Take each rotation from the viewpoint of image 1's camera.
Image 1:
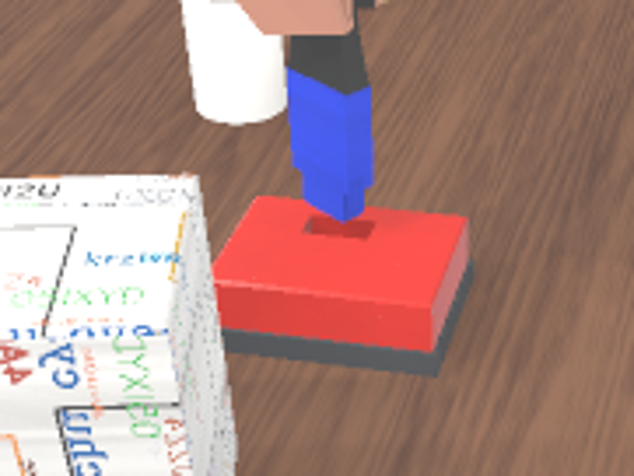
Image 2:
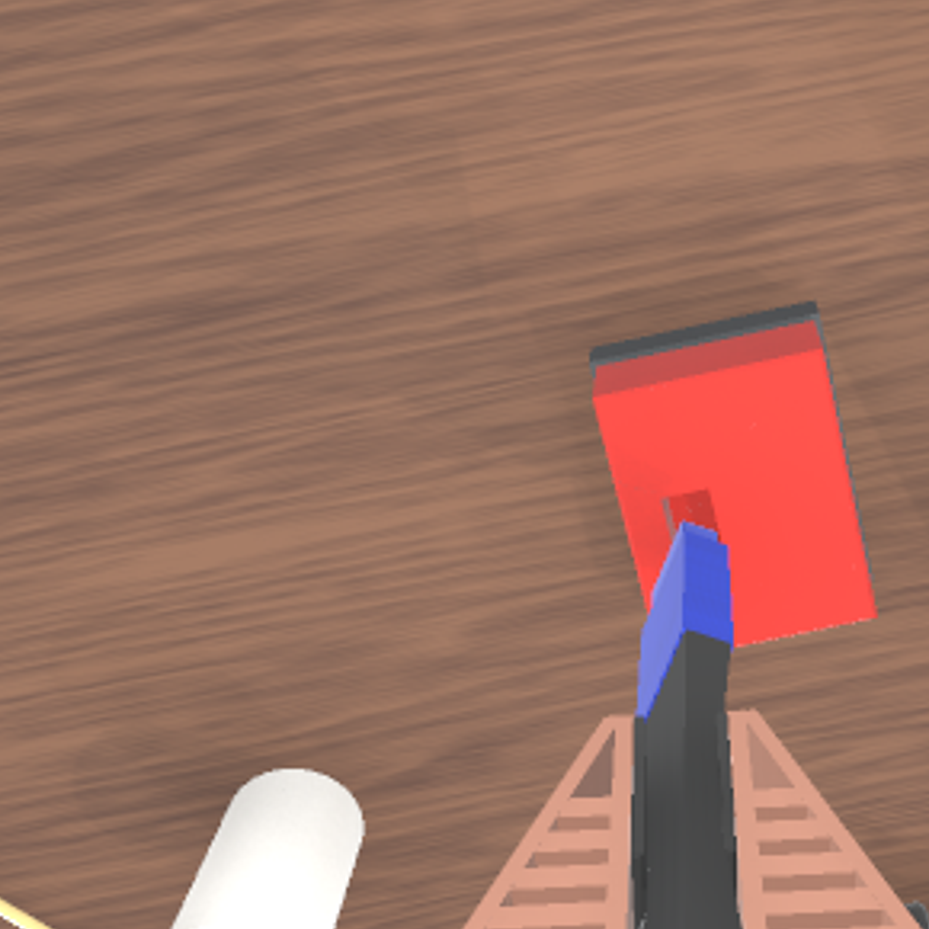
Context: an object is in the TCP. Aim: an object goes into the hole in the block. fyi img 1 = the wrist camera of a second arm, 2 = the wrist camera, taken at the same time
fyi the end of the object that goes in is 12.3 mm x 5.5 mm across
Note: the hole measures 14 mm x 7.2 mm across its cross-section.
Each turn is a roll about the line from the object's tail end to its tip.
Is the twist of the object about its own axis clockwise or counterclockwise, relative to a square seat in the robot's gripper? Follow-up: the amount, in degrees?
Clockwise, 22°

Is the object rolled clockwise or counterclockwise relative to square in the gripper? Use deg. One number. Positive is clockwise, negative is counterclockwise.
22
